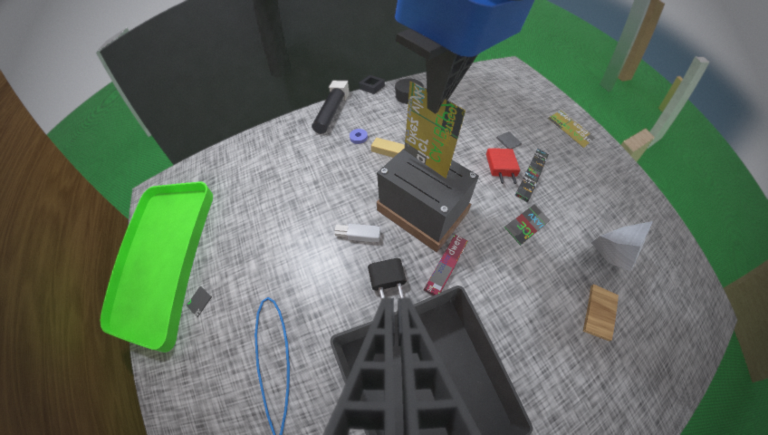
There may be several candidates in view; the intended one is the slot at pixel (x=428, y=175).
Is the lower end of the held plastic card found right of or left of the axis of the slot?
left
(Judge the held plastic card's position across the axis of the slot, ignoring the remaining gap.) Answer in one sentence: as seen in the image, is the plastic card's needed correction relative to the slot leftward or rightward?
Its needed correction is rightward.
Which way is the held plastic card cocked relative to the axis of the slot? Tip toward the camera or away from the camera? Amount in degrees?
1.5 degrees away
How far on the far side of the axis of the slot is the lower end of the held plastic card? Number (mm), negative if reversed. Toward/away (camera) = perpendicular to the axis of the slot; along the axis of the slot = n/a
6.9
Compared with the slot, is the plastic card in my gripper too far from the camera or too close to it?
It's too far from the camera.
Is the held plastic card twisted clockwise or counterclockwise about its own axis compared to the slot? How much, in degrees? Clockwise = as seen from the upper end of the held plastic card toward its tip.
2.5 degrees clockwise
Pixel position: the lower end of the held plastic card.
(424, 163)
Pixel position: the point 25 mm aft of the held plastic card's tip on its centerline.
(427, 146)
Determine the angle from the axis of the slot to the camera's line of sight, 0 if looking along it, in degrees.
40.4
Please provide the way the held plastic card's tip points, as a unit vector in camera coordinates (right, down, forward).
[-0.01, 0.50, 0.87]
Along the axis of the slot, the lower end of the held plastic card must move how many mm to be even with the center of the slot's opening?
8.5 mm
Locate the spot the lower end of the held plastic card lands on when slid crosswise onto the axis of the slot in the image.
(429, 169)
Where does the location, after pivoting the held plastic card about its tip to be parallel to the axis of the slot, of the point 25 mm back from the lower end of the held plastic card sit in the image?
(426, 145)
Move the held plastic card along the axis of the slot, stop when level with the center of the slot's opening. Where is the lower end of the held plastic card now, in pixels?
(424, 169)
